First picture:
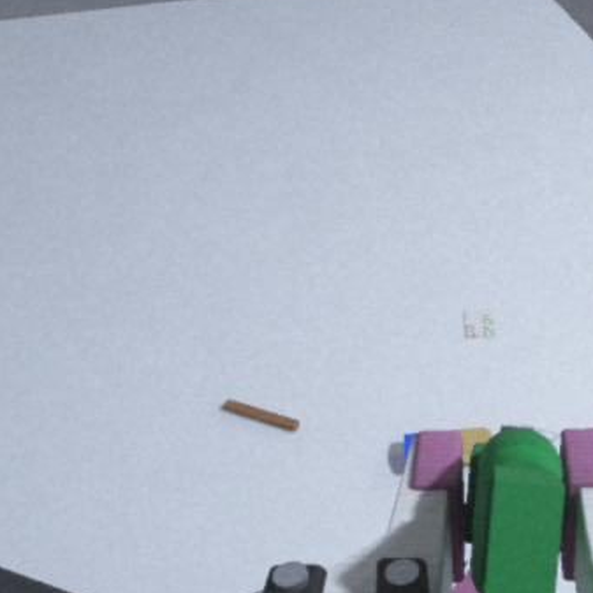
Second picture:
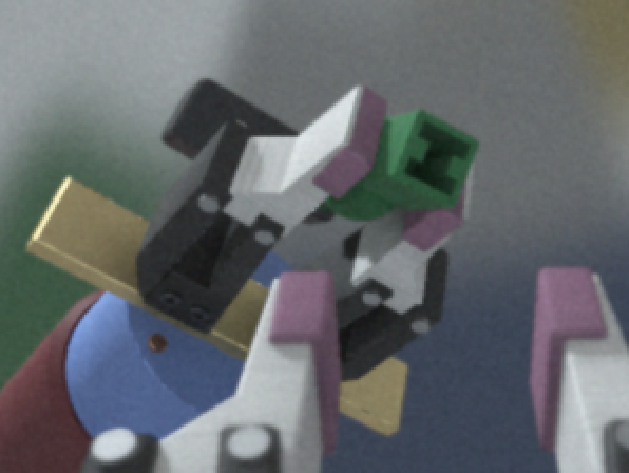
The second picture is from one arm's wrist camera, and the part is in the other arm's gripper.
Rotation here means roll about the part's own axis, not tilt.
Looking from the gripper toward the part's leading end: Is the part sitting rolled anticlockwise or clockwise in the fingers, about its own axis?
Clockwise
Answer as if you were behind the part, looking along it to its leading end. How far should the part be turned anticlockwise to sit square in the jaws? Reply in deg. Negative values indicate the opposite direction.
6
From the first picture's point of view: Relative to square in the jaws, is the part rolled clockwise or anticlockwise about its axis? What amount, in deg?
Clockwise, 6°
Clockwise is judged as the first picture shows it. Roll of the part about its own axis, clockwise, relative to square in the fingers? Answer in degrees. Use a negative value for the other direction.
6
